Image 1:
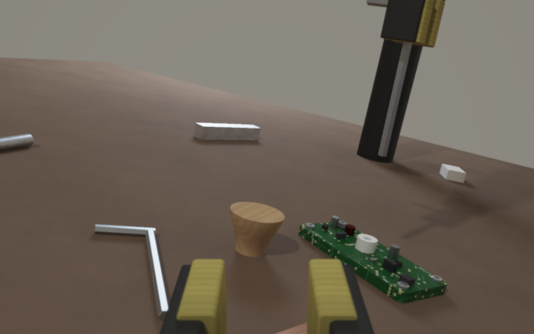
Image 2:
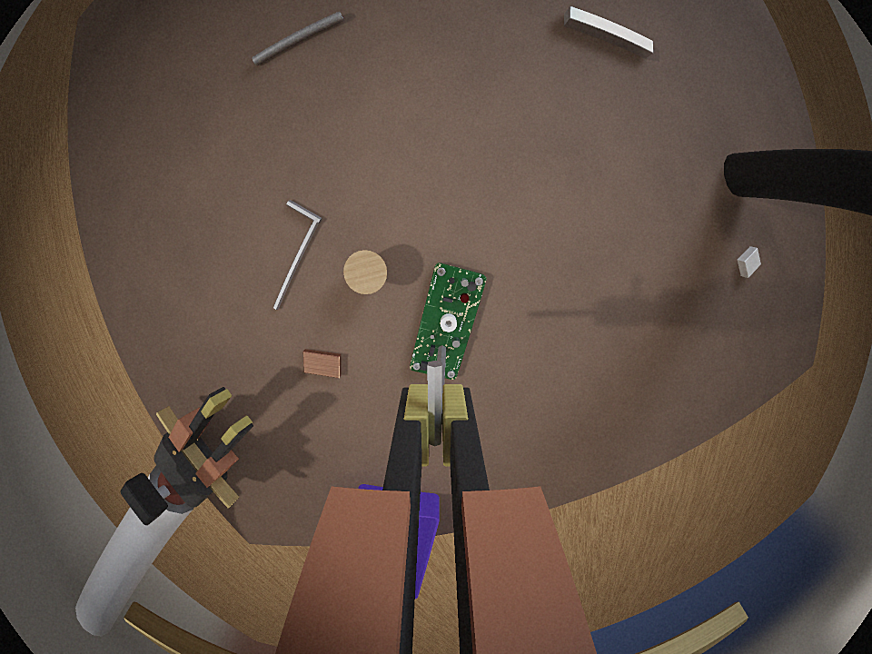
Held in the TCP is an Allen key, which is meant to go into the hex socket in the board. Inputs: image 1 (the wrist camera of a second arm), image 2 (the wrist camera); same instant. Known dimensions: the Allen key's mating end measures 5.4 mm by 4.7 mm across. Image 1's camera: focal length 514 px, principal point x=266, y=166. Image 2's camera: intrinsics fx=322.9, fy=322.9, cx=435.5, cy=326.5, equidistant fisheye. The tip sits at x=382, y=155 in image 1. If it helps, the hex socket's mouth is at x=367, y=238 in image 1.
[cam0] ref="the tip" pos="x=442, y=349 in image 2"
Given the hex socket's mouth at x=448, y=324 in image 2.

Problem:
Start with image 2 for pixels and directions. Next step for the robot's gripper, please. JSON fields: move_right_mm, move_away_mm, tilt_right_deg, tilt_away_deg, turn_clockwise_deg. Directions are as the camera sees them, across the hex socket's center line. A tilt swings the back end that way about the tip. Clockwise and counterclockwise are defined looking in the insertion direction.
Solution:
{"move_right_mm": 5.4, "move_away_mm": 2.1, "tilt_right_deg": 2, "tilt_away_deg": 1, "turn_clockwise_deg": 14}
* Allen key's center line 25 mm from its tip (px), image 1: x=391, y=114
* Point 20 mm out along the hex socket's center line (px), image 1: x=375, y=208
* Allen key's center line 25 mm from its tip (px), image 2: x=440, y=367
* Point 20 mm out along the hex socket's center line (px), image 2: x=449, y=333
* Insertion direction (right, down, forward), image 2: [0.01, -0.32, 0.95]
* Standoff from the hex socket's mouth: 53.0 mm
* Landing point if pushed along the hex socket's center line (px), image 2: x=441, y=322
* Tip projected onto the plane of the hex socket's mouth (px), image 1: x=360, y=238
